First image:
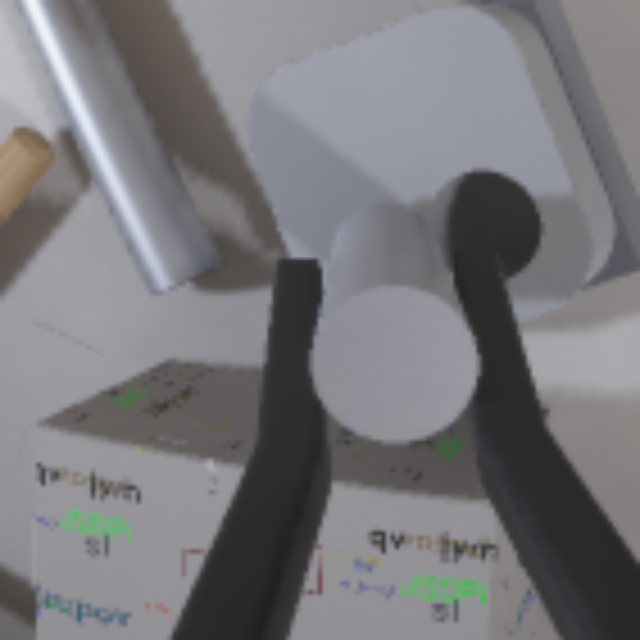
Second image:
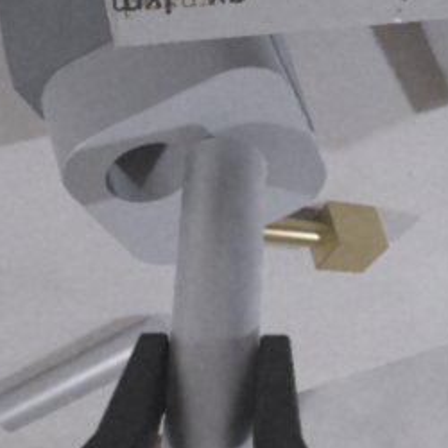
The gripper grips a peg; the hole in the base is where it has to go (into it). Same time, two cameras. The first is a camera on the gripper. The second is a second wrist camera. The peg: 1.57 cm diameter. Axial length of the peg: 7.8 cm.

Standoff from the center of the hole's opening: 4.5 mm
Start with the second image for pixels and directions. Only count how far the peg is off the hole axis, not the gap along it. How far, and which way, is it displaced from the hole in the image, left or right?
14.4 mm right
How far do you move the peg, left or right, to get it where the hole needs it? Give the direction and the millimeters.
14.4 mm left
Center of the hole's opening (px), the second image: (150, 174)
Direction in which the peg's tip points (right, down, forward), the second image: [0.02, -0.91, 0.41]
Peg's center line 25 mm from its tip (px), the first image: (387, 278)
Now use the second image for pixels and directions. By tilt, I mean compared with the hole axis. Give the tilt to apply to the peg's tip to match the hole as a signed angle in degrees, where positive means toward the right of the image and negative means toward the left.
-19°
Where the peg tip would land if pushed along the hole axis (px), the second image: (218, 146)
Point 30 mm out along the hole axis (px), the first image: (426, 261)
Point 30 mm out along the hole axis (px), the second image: (190, 301)
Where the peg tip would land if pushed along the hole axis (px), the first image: (395, 248)
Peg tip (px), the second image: (225, 163)
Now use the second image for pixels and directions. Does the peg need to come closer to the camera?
No.
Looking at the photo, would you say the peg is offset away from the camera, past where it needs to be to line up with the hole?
No
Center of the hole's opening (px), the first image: (483, 227)
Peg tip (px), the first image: (385, 253)
